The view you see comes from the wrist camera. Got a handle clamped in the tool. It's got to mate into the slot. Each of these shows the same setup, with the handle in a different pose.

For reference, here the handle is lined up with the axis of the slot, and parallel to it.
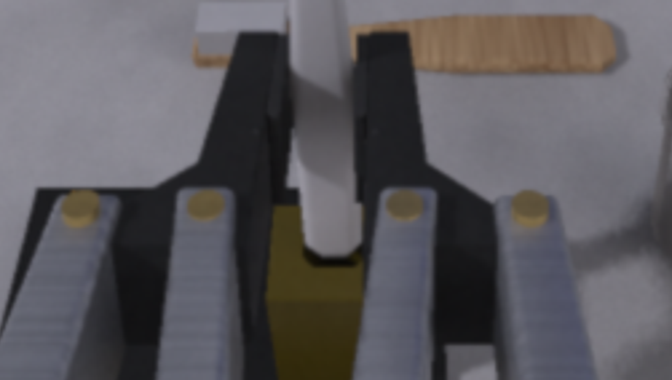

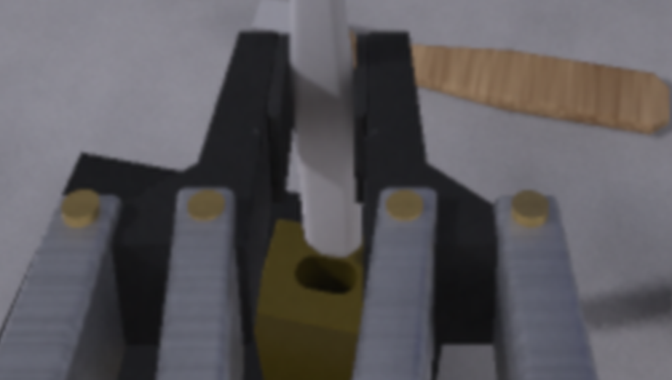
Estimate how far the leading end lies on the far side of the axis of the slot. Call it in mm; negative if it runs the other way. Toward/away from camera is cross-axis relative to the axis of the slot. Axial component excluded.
1.6
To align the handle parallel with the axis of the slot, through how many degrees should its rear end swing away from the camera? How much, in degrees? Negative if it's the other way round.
-1
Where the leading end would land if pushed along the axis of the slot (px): [335, 265]

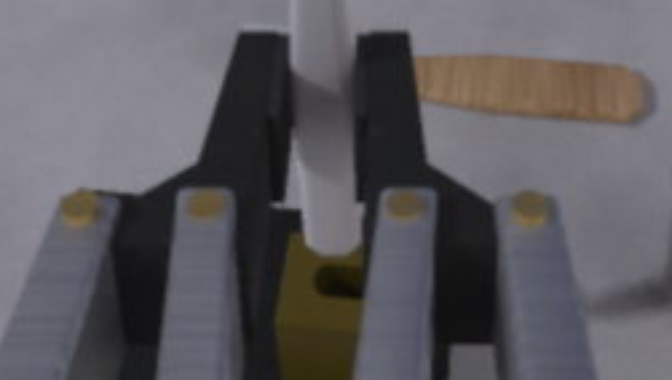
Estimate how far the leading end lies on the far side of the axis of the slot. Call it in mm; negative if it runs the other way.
-1.2
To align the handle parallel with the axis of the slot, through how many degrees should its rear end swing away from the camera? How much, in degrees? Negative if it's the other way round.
0
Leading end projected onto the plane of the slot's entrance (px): [337, 288]

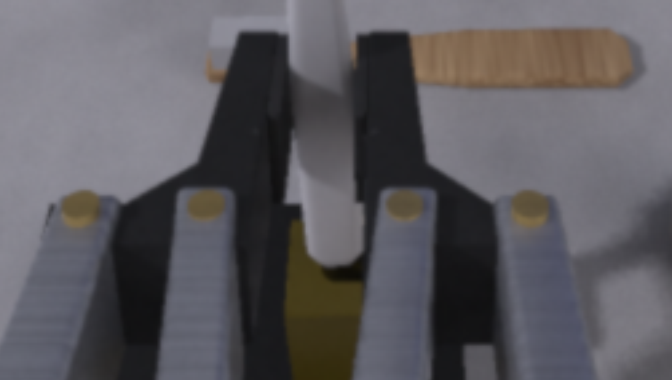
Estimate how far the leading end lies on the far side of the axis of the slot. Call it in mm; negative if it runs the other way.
1.1
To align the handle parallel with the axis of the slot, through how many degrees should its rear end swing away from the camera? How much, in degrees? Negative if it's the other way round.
-1
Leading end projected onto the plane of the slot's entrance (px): [337, 260]

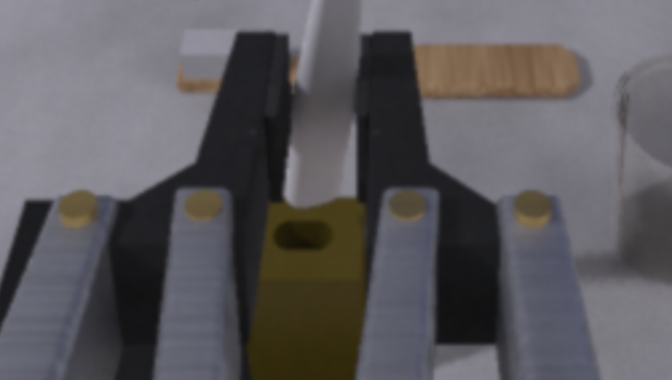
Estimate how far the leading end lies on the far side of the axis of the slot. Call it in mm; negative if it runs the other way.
-0.4
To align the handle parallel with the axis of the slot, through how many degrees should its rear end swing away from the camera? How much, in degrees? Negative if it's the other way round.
18
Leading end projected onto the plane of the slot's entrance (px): [314, 236]

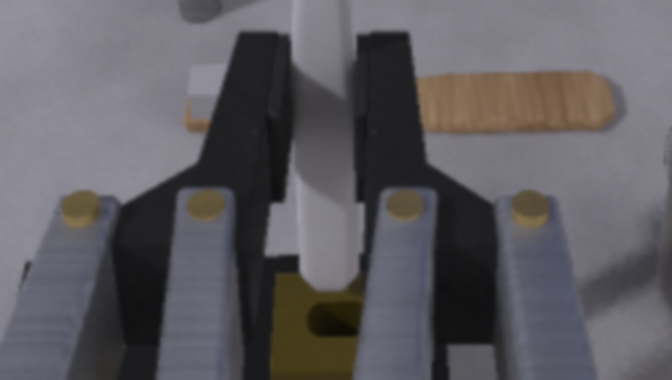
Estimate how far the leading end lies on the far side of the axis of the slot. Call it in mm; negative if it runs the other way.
3.3
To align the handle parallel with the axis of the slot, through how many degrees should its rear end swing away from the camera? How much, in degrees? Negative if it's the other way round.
-6
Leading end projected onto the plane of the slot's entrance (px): [331, 301]

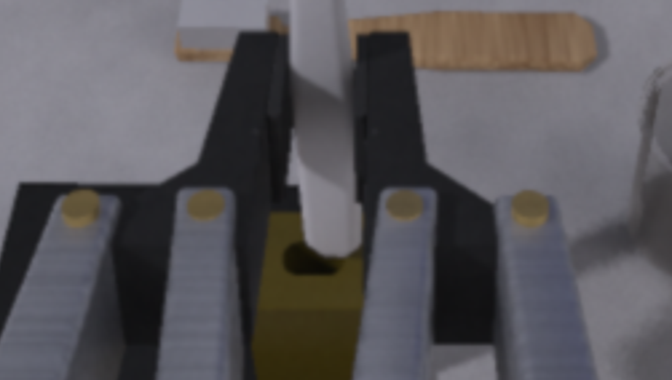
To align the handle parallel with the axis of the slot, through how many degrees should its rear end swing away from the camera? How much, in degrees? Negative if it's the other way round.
-2
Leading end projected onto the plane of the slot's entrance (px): [334, 258]

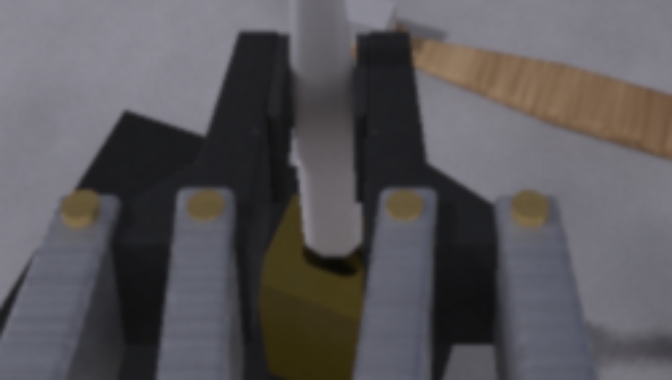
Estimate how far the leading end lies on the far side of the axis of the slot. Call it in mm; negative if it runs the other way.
0.3
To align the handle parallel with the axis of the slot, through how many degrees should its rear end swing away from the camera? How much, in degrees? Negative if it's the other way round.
0
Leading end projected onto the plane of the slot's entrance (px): [334, 253]
